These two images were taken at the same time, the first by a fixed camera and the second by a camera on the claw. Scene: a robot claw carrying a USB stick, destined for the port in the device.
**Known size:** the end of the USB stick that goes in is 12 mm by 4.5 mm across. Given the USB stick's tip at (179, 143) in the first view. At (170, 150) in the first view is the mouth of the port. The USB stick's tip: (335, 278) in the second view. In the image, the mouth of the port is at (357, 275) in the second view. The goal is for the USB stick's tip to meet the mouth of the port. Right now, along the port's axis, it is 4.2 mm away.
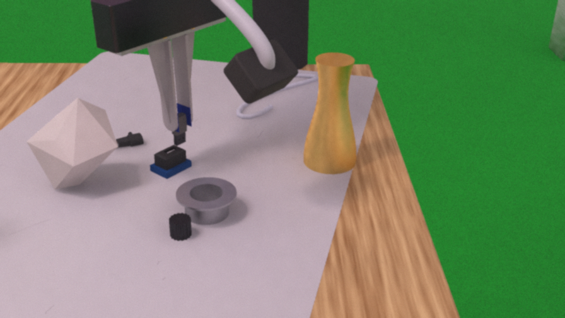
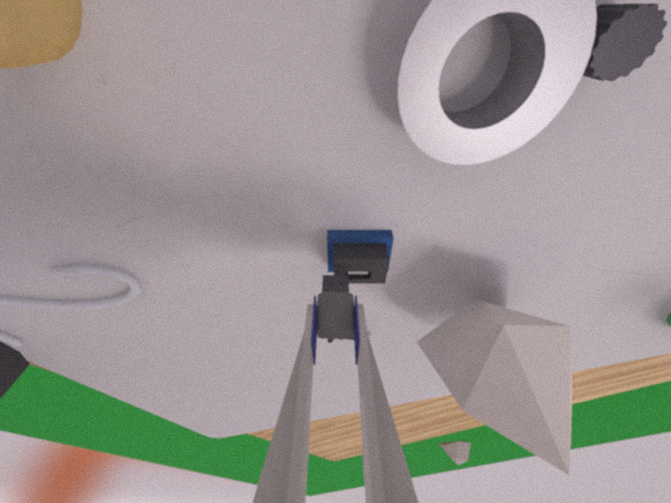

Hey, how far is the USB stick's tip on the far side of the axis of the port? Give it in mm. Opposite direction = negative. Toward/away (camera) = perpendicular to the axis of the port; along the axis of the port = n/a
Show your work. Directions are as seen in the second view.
The second view: tip at (335, 278), port at (357, 275)
The first view: tip at (179, 143), port at (170, 150)
Let g be the gap along the axis, d the offset away from the second view's camera, and s the offset to the right in the second view
s ≈ -10.7 mm
In the second view it looks 0.5 mm out along the axis: 0.72 g + 0.7 d + 0.04 s = 0.5
In the first view it looks 9.7 mm across the axis (right is positive): -0.69 d - 0.72 s = 9.7
Solving: g = 4.1 mm, d = -2.9 mm
Answer: -2.9

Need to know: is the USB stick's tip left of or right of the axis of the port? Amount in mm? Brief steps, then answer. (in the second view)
Tip at (335, 278), port at (357, 275)
Gap along the axis ≈ 4.2 mm
Pushed straight in, it lands at (335, 272)
Its miss has a component of 22.3 px left
Scale that way ≈ 2.08 px/mm
Offset = 22.3 / 2.08 = 10.7 mm
Answer: 10.7 mm left

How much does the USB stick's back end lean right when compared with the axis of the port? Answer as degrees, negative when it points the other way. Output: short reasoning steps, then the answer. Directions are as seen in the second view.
Tip at (335, 278)
30 mm back along its center line: (335, 333)
If it were straight, that would be at (335, 334)
The difference has a component of 0.0 px left
At about 2.59 px/mm, that's 0.0 / 2.59 = 0.0 mm
Its back end leans asin(0.0 / 30) = 0° that way
Answer: 0

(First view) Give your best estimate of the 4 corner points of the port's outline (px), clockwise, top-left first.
(163, 151), (173, 147), (176, 148), (167, 153)

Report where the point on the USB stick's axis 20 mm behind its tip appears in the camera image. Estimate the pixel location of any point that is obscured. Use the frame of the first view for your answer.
(179, 125)

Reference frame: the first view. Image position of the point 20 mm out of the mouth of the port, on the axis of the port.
(169, 131)

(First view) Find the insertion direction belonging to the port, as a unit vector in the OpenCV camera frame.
[-0.01, 0.87, 0.48]

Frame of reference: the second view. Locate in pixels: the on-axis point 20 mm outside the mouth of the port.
(360, 308)

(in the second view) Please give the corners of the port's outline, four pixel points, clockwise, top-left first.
(345, 271), (371, 271), (370, 279), (344, 279)

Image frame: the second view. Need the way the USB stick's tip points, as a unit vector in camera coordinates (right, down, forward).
[0.00, -0.63, 0.77]

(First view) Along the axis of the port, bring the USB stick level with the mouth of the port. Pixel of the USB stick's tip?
(180, 147)
